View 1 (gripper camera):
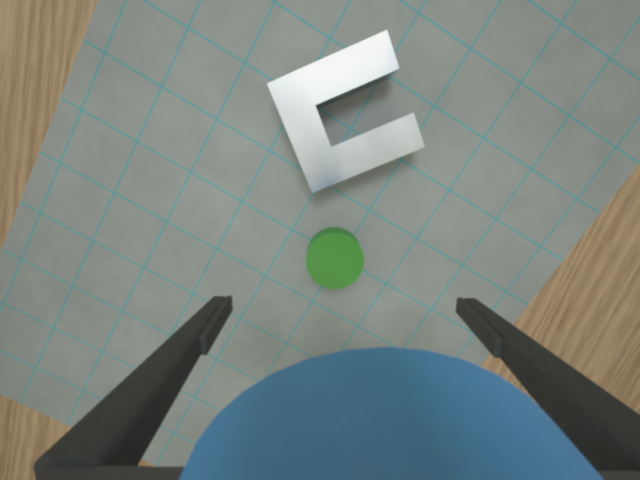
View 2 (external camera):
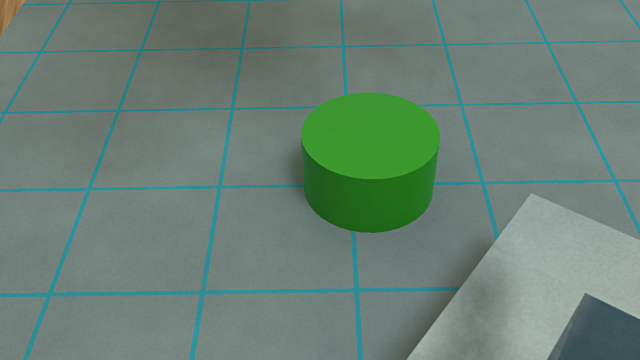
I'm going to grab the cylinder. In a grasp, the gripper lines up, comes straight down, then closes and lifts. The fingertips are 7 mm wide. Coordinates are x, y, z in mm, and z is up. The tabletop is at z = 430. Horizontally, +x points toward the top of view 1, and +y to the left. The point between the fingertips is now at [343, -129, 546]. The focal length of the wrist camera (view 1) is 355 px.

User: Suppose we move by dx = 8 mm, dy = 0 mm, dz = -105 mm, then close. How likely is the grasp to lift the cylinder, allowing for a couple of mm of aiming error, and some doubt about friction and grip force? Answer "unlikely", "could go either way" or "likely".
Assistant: unlikely

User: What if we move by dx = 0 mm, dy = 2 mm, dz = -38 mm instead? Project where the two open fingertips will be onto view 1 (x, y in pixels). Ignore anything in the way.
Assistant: [245, 273] and [425, 275]

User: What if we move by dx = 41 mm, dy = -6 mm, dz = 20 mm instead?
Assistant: [229, 218] and [504, 220]

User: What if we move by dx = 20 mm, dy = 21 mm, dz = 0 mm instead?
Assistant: [181, 259] and [410, 260]

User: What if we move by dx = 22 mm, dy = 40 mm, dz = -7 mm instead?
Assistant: [143, 250] and [363, 251]
